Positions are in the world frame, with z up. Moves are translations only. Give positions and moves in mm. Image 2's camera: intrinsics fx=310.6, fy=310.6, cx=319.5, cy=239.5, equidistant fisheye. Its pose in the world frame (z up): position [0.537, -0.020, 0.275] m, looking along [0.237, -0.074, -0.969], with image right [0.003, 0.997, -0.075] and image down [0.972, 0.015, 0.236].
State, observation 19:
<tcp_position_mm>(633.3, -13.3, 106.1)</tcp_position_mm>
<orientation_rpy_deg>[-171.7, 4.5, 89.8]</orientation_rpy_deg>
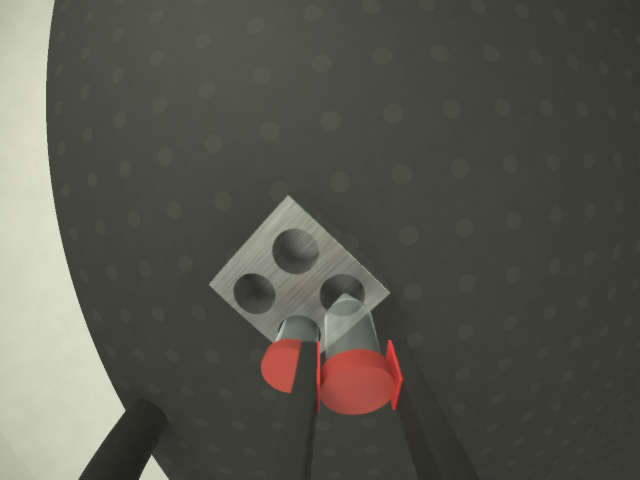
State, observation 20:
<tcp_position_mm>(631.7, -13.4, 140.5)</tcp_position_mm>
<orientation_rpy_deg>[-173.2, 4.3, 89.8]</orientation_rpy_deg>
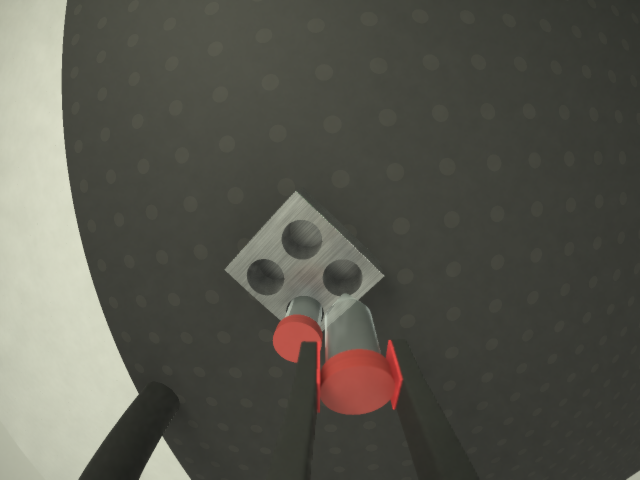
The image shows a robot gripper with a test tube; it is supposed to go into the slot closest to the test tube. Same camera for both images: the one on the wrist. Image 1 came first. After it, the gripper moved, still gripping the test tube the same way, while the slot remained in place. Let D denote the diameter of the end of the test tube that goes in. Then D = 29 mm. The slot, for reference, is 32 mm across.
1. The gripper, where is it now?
(631.7, -13.4, 140.5)
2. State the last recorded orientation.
[-173.2, 4.3, 89.8]
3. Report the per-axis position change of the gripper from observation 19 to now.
(-1.6, -0.1, 34.4)
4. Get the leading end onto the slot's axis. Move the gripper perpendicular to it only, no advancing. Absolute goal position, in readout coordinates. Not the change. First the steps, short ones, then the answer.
Now at (631.7, -13.4, 140.5)
Move by (-0.1, -2.0, 0.0)
x: 631.7 - 0.1 = 631.6
y: -13.4 - 2.0 = -15.4
z: 140.5 + 0.0 = 140.5
Final answer: (631.6, -15.4, 140.5)
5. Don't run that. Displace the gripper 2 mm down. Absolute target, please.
(631.7, -13.4, 138.5)
